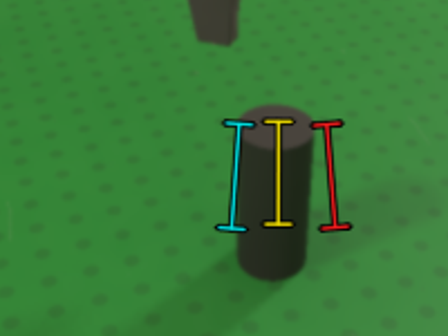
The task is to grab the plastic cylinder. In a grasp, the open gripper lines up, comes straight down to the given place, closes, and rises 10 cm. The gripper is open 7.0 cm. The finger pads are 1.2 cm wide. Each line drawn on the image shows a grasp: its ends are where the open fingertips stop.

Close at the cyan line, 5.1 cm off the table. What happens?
A finger catches its edge, and pushes it aside.
